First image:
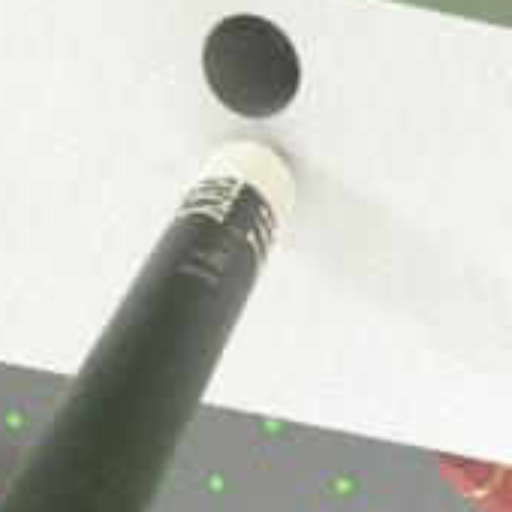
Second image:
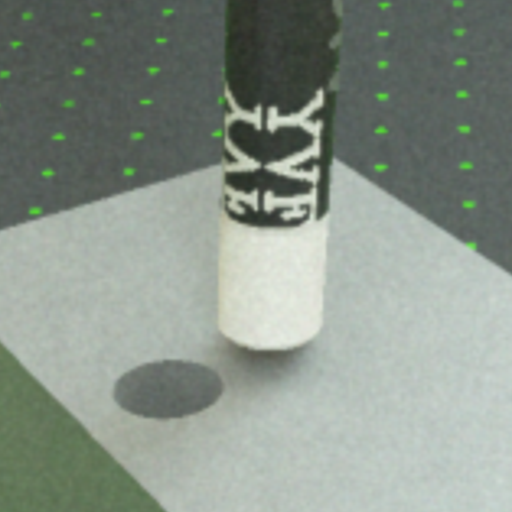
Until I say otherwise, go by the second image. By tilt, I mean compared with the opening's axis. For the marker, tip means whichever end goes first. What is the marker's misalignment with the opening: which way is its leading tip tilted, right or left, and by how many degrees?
Left, 3 degrees

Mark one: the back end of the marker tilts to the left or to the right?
right

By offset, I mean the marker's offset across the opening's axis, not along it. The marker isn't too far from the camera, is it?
Yes, it is.

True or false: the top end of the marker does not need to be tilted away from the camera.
True

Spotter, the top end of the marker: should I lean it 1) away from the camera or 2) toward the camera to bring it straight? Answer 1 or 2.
2

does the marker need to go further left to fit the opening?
yes
